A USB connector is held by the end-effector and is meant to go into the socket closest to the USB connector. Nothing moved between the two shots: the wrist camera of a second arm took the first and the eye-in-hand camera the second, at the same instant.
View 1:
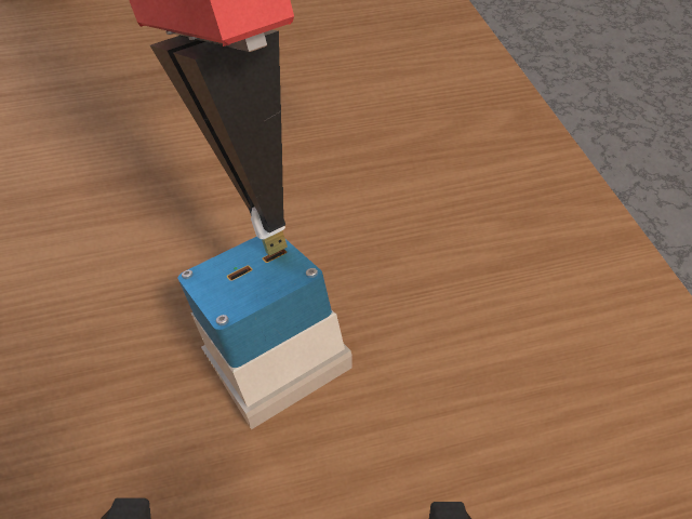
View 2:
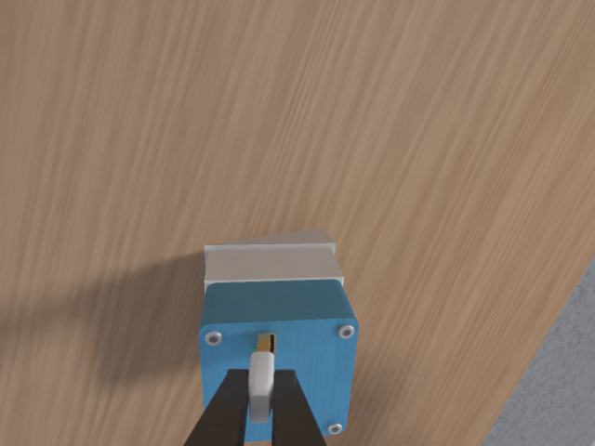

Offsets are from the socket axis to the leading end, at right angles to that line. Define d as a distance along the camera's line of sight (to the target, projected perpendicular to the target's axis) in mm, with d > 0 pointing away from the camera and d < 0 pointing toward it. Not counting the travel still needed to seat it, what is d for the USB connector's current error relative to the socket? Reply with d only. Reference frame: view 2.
-3
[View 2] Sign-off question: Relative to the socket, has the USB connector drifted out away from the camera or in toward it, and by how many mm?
In toward the camera, 3 mm
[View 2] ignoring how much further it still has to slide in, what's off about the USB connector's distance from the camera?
it's too close
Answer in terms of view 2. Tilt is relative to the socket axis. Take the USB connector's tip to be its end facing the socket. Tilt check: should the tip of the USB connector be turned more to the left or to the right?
left
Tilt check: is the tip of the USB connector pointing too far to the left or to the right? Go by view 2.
right
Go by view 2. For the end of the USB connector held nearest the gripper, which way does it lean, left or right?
left
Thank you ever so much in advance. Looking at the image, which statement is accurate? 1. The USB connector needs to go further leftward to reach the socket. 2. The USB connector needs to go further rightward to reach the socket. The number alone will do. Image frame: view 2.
2
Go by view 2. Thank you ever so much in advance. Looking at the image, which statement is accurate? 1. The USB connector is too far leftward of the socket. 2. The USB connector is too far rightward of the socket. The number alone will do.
1
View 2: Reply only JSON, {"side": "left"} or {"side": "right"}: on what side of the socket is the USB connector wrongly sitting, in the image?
{"side": "left"}
